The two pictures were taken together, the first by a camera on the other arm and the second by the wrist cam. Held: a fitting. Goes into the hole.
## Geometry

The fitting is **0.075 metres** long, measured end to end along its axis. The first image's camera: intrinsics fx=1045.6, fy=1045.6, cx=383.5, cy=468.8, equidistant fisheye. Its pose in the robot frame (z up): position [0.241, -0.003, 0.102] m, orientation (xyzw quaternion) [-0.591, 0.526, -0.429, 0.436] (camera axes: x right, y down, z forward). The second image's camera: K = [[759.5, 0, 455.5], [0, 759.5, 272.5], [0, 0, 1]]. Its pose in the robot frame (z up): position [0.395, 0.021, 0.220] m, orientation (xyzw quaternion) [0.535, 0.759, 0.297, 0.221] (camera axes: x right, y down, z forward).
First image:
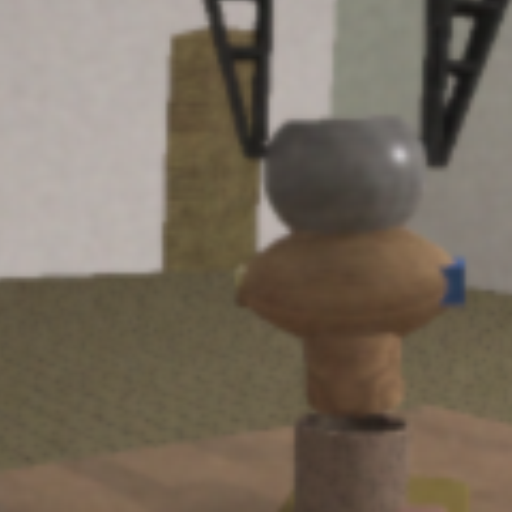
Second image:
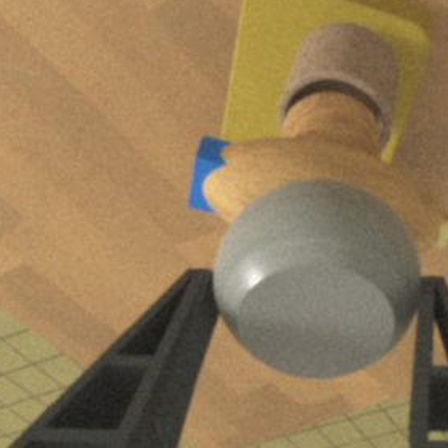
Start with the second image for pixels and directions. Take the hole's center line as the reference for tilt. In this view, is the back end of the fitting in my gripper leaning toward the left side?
No
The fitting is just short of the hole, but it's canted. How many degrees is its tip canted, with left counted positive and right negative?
+4°
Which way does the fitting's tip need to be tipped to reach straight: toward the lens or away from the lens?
Toward the lens, by 6°.
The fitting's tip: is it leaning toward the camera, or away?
away
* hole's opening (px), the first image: (353, 422)
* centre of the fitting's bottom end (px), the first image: (354, 401)
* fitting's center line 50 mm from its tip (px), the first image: (346, 214)
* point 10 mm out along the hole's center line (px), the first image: (355, 385)
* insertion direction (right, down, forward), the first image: [-0.05, 0.97, 0.25]
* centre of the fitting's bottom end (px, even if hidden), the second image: (332, 134)
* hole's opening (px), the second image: (334, 123)
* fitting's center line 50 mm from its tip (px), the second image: (322, 247)
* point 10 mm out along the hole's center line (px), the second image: (329, 144)
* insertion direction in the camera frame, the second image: [0.02, -0.69, 0.73]
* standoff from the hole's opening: 5 mm
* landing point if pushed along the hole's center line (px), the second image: (334, 123)
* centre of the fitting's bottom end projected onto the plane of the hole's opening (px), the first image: (353, 422)
